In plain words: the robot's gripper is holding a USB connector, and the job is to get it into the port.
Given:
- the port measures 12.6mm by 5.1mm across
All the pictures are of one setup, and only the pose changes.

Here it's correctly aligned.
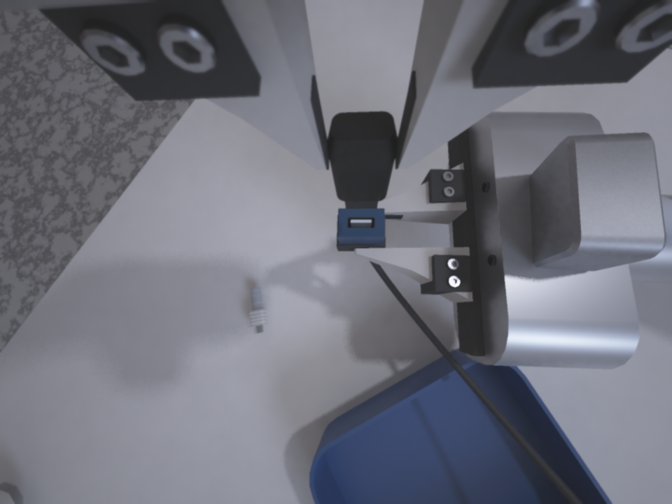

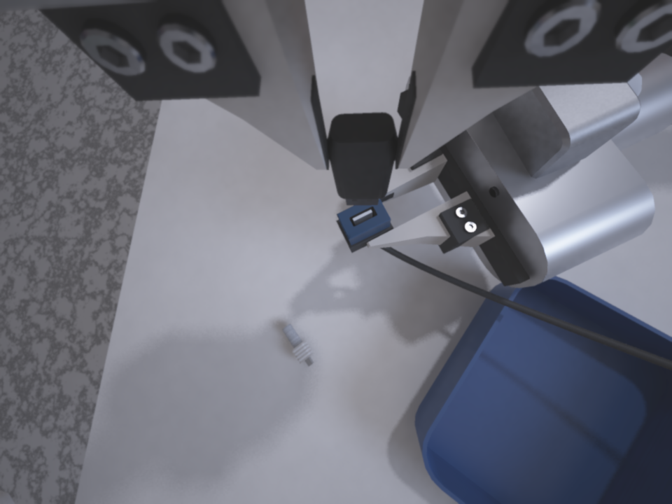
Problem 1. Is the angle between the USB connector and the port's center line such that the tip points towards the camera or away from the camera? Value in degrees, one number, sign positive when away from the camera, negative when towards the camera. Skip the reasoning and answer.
1

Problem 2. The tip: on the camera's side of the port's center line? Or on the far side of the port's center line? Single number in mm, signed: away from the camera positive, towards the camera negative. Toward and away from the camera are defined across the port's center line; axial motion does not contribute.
-1.6

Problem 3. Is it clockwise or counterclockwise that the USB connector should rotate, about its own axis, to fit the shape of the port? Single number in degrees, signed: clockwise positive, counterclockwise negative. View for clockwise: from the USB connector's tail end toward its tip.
-27

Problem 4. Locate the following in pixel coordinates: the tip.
(362, 199)

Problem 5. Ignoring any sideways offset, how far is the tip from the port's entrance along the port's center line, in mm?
25.3 mm

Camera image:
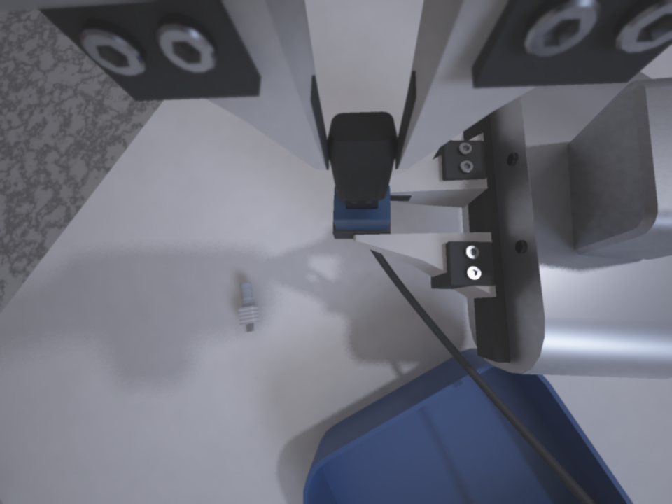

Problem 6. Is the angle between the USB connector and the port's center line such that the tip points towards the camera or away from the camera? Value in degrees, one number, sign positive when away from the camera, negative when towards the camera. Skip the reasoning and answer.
0

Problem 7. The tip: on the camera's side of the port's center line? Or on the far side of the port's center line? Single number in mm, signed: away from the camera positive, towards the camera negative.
-0.3

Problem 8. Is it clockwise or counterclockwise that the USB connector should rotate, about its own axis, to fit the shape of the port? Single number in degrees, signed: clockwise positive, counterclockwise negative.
0

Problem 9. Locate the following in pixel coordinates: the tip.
(361, 202)

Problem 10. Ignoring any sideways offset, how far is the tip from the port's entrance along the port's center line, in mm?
1.1 mm

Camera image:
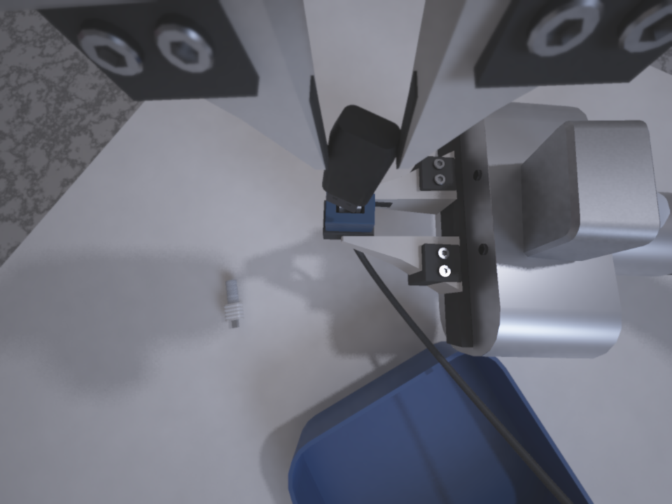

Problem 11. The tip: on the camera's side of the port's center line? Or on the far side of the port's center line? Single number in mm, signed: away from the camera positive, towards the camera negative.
-3.8

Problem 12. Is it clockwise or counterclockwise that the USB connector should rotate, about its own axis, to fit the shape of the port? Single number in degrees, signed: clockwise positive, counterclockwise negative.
-21

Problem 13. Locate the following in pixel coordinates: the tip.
(342, 201)

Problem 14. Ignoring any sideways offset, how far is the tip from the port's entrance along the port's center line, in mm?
15.2 mm

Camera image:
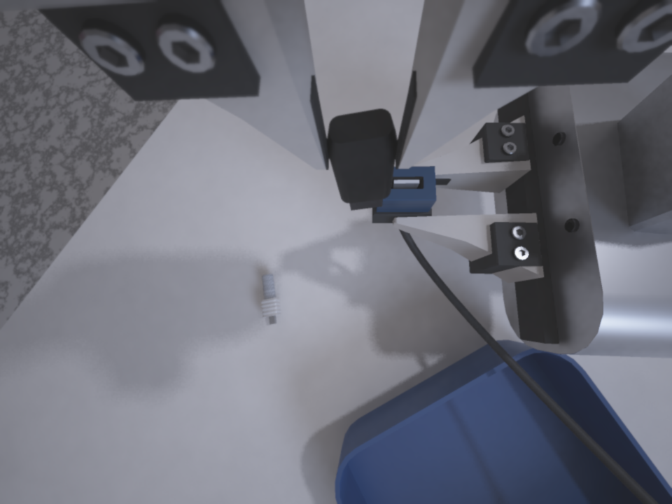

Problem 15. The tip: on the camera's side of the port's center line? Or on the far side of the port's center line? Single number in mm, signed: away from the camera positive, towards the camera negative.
-11.5

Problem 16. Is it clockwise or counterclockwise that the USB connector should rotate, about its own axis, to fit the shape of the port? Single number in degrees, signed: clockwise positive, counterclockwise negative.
7

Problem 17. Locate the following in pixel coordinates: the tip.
(365, 203)

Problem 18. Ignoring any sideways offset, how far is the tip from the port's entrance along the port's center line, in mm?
0.4 mm

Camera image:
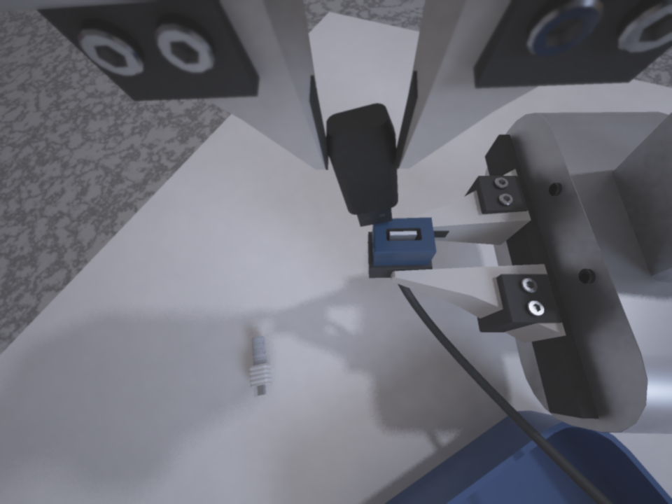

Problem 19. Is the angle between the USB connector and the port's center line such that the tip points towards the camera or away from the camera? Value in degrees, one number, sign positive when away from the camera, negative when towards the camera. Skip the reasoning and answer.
2

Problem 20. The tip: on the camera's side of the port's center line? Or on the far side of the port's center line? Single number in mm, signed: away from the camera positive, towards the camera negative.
3.8

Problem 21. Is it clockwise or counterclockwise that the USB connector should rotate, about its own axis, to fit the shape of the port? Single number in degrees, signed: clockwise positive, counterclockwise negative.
6

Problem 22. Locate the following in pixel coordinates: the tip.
(375, 219)

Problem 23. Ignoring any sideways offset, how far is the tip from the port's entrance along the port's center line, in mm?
1.0 mm

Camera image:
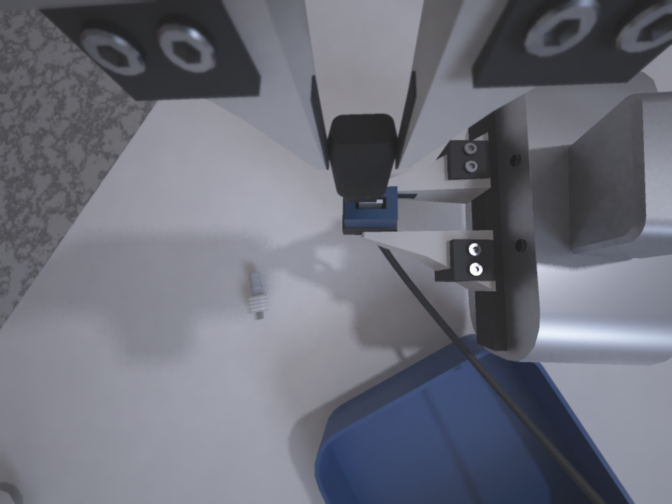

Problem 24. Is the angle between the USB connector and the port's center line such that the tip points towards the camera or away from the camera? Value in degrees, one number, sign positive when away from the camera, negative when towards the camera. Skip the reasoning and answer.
0

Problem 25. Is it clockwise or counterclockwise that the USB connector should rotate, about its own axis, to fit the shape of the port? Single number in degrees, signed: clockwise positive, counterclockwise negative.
0

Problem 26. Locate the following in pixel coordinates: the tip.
(360, 197)

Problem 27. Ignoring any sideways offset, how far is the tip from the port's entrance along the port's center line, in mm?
7.0 mm

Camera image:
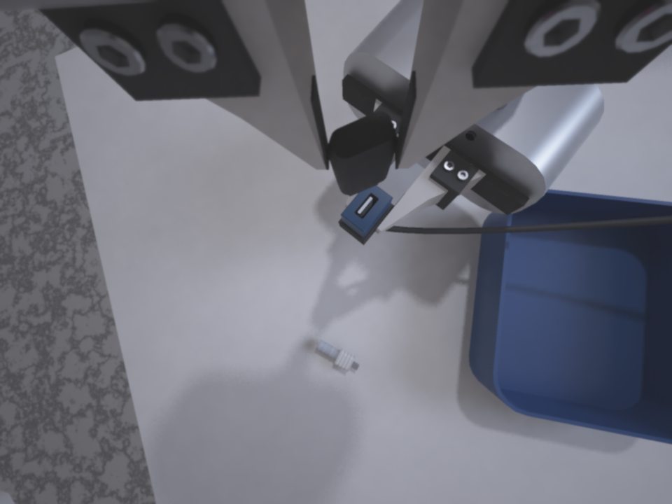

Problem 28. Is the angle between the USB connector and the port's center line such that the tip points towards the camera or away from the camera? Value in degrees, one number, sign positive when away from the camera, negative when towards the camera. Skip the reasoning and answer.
7

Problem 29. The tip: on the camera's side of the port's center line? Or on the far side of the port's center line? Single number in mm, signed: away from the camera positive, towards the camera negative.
0.2

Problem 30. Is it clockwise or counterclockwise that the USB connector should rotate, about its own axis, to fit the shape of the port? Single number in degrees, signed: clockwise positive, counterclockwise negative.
-29

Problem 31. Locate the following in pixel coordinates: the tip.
(361, 185)

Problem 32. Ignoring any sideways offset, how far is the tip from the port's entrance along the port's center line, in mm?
25.4 mm
